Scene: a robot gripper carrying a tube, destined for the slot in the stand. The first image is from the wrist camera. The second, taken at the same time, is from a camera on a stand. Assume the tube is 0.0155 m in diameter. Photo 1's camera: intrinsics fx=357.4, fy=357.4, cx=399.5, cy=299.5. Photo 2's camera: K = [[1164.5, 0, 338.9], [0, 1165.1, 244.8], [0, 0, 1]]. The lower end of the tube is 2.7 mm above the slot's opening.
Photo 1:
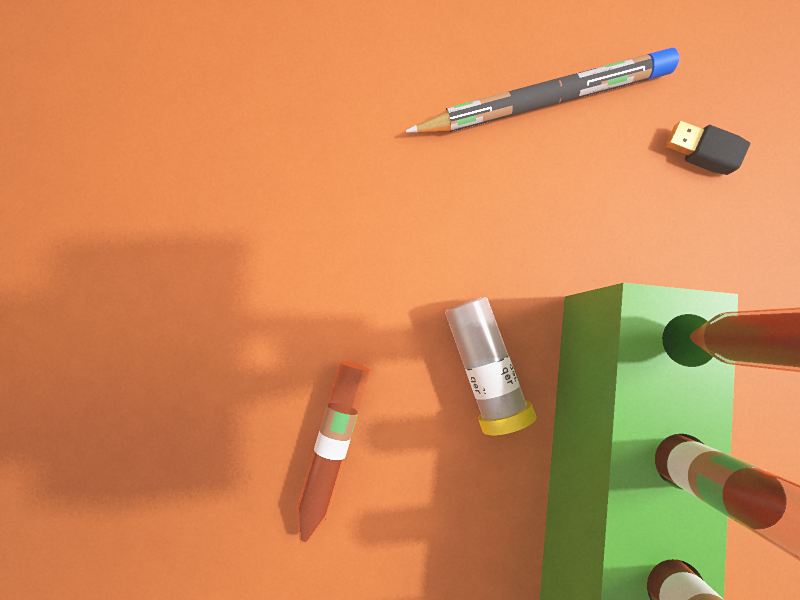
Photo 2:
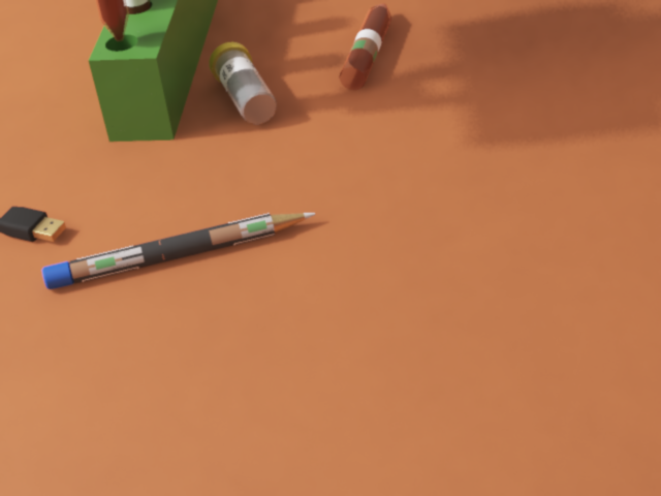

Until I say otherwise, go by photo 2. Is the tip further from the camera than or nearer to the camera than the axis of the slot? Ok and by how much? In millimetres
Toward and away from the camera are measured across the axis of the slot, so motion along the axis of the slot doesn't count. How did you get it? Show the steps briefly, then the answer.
Photo 2: tip at (119, 39), slot at (121, 42)
Photo 1: tip at (696, 337), slot at (690, 340)
Let g be the gap along the axis, d the offset away from photo 2's camera, and s the offset to the right in photo 2
s ≈ -0.4 mm
In photo 2 it looks 1.9 mm out along the axis: 0.88 g + 0.48 d = 1.9
In photo 1 it looks -1.1 mm across the axis (down is positive): 0.97 d + 0.26 s = -1.1
Solving: g = 2.7 mm, d = -1.0 mm
So: Nearer, 1.0 mm

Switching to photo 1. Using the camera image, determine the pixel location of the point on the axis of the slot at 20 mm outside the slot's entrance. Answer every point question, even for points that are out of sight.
(741, 342)

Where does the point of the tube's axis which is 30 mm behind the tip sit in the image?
(786, 339)

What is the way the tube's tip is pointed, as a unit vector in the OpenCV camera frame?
[0.07, 0.08, 0.99]

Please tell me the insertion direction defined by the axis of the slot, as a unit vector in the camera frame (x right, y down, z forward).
[0.07, 0.08, 0.99]

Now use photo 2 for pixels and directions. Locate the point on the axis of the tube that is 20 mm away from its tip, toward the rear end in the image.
(112, 6)

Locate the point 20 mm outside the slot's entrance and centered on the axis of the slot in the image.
(113, 10)

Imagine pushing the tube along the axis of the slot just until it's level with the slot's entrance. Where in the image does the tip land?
(120, 43)

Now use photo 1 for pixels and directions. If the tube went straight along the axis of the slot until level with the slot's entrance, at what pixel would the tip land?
(690, 337)

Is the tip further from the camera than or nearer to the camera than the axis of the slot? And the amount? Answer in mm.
Further, 0.1 mm
